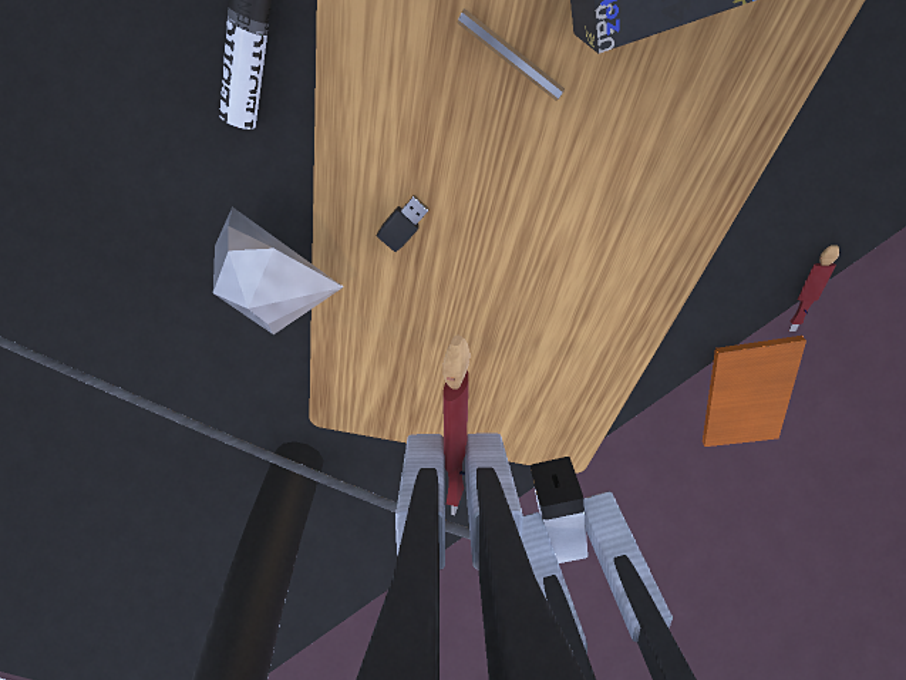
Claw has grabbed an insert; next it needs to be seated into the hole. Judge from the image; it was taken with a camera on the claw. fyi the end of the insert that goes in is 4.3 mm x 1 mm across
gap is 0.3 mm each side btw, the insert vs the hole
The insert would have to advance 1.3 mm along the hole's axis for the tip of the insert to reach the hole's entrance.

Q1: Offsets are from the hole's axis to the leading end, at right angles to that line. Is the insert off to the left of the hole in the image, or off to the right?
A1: It's off to the left.
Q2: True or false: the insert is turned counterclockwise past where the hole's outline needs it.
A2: False
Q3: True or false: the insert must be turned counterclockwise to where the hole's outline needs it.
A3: True
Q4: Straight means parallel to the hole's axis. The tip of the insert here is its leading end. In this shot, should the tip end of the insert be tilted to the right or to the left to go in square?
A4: It should be tilted to the right.
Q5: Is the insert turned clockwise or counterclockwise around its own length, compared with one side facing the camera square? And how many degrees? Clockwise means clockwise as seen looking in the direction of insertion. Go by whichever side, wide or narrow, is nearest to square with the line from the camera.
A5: Can't tell exactly from this view: somewhere between 34 degrees clockwise and 6 degrees clockwise. A closer look or another angle would help.
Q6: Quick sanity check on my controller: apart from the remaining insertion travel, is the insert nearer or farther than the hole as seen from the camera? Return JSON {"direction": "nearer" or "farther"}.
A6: {"direction": "nearer"}
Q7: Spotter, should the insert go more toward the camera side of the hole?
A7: No
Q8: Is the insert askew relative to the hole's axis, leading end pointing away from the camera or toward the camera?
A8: Toward
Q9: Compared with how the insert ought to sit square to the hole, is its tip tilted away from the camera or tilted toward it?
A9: Toward it
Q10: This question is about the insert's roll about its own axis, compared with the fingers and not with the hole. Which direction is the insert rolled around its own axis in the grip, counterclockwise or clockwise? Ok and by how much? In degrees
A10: Can't tell exactly from this view: somewhere between 31 degrees clockwise and 3 degrees clockwise. A closer look or another angle would help.
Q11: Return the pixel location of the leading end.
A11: [455, 509]
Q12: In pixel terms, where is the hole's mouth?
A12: [555, 480]
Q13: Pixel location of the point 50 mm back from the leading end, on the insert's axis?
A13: [456, 375]
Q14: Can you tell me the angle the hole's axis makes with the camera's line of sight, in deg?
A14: 35 degrees
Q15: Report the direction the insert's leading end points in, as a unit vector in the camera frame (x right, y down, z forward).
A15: [0.02, 0.74, 0.68]
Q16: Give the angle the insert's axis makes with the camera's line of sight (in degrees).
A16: 37 degrees
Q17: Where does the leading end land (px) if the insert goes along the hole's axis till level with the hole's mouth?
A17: [456, 512]
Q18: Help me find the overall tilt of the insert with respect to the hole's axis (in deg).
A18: 14 degrees
